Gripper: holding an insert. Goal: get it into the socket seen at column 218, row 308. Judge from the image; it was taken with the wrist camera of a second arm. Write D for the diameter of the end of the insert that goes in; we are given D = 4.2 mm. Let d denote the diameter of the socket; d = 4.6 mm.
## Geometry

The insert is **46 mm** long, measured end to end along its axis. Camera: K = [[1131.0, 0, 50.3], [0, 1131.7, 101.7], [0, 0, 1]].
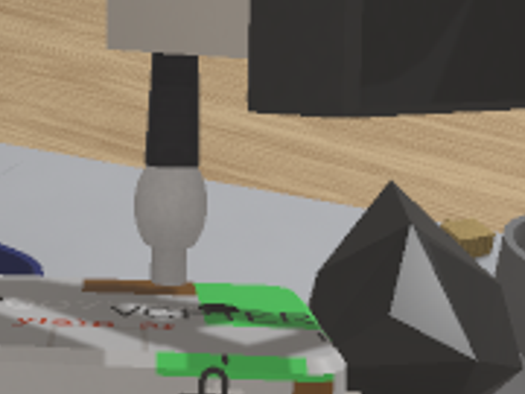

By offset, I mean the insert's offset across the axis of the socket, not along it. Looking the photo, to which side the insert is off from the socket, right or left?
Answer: Left

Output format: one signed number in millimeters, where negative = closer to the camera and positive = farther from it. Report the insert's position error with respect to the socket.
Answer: 7.2

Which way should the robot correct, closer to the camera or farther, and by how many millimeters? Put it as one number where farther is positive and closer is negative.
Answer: -7.2 mm

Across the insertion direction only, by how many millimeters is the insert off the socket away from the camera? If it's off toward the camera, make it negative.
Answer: +7.2 mm
